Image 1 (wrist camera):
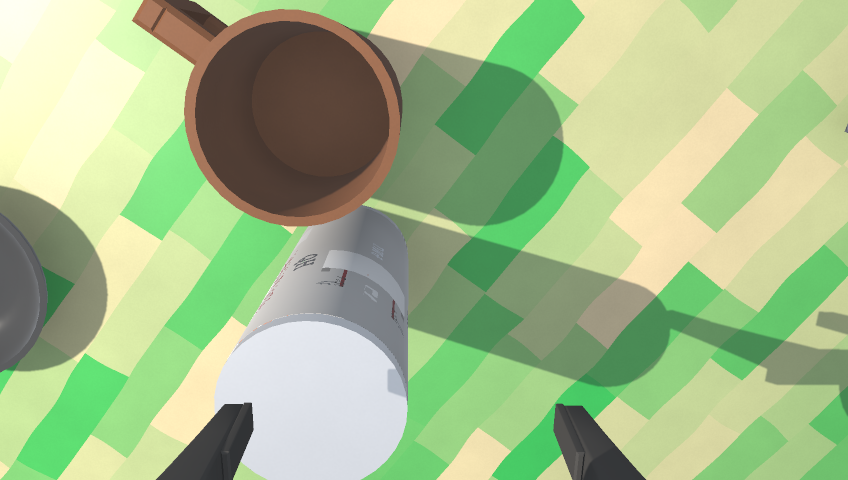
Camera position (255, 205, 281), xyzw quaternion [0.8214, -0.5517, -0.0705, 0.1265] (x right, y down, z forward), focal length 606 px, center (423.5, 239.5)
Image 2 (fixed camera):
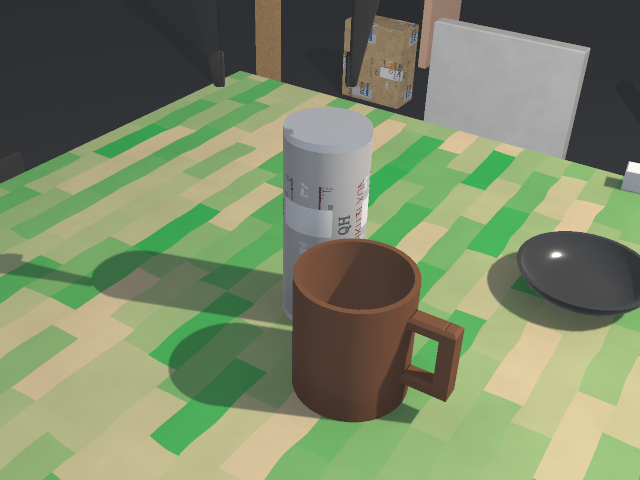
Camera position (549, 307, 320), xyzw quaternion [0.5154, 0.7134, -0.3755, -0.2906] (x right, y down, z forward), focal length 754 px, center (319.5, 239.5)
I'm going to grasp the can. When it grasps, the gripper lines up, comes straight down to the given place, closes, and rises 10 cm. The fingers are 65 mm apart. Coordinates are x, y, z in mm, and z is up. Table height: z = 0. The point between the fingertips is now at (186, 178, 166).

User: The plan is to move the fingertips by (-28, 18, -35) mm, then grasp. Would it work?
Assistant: Yes.

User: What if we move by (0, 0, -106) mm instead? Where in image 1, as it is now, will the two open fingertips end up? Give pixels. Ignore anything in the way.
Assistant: (321, 259) and (490, 261)

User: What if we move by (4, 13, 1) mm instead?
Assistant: (198, 384) and (507, 385)

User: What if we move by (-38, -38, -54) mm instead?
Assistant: (369, 454) and (568, 455)

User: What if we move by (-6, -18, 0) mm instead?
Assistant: (324, 464) and (615, 464)

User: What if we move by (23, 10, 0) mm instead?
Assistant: (239, 306) and (557, 308)

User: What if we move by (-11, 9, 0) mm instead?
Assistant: (199, 443) and (497, 443)
